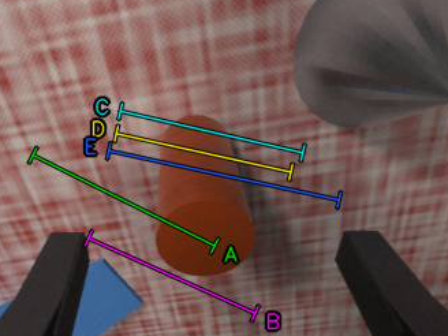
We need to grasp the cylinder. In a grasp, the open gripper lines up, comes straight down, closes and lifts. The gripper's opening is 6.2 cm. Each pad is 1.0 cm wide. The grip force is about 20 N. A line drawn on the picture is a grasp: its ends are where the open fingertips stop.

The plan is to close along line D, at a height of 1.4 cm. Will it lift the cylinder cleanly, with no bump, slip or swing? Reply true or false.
true
